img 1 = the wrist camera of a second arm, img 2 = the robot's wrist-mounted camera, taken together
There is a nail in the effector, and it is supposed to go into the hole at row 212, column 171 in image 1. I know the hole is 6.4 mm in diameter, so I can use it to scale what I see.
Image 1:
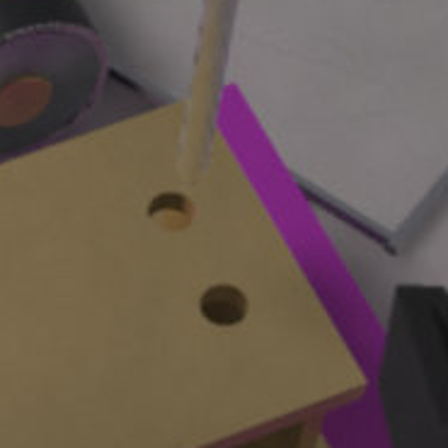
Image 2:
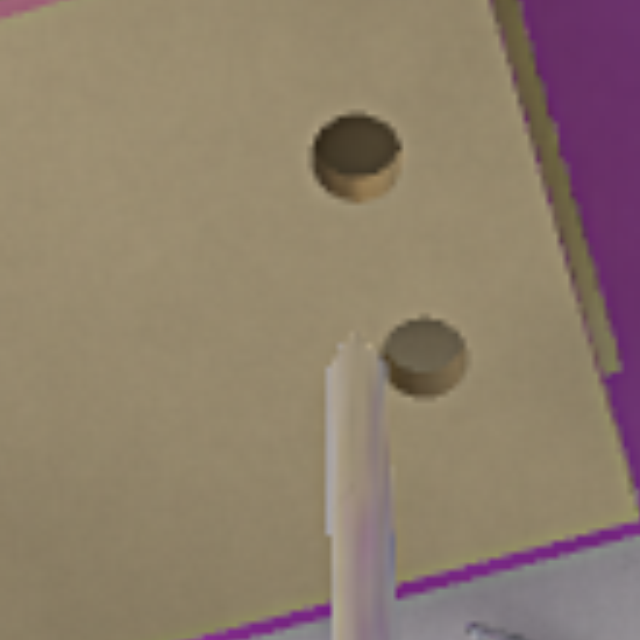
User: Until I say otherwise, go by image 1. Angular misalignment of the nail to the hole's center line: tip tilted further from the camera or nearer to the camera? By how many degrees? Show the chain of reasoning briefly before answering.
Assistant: If it were straight, the nail would be seen about 35° from end-on
It's seen about 37° from end-on
Its tail end leans 37 - 35 = 2° further from the camera, so its tip points nearer to the camera
Answer: 2° nearer

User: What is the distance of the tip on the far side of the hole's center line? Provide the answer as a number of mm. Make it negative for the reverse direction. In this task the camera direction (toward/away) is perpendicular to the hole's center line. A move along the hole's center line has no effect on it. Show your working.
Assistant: Image 1: tip at (187,193), hole at (171,212)
Image 2: tip at (356,333), hole at (357,158)
Let g be the gap along the axis, d the offset away from image 1's camera, and s the offset to the right in image 1
s ≈ 1.7 mm
In image 1 it looks 2.6 mm out along the axis: 0.57 g + 0.82 d = 2.6
In image 2 it looks 11.1 mm out along the axis: 0.41 g - 0.88 d + 0.22 s = 11.1
Solving: g = 13.2 mm, d = -6.0 mm
Answer: -6.0

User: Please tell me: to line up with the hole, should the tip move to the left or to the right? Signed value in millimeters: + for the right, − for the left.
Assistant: -1.7
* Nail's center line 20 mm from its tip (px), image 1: (205,90)
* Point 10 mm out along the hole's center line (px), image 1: (178,167)
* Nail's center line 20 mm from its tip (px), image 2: (360,484)
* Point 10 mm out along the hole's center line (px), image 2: (356,223)
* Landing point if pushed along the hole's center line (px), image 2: (357,244)
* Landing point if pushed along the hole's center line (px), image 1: (178,251)
